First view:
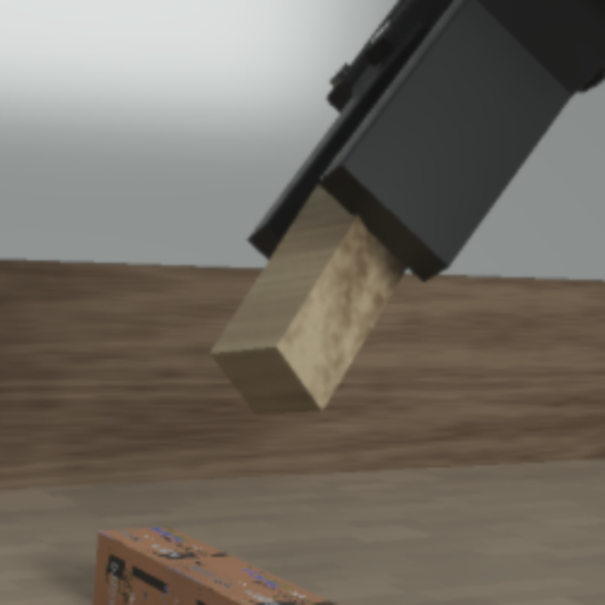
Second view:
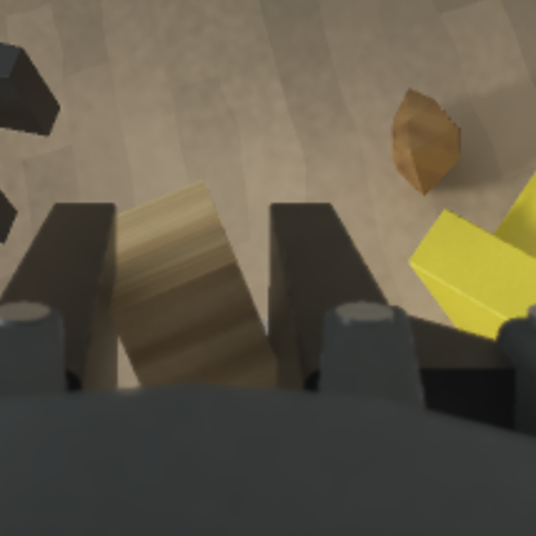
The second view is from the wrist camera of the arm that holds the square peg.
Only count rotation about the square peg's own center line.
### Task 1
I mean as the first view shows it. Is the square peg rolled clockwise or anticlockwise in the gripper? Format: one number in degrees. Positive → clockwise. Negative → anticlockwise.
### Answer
22

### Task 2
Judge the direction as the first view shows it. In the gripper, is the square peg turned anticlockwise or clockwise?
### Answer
clockwise

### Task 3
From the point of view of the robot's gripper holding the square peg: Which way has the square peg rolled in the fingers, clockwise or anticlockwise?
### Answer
anticlockwise

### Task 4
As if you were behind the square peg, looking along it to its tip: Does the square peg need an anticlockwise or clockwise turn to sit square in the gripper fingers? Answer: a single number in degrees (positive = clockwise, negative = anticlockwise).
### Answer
22
